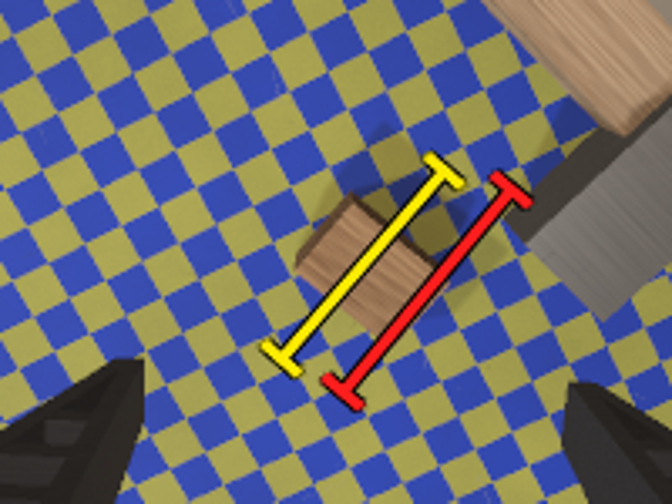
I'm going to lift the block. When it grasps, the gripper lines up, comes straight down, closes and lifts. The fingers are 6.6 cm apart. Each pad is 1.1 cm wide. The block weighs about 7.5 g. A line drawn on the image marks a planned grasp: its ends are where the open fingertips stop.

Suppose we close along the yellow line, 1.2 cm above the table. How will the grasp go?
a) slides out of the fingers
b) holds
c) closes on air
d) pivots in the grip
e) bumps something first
b
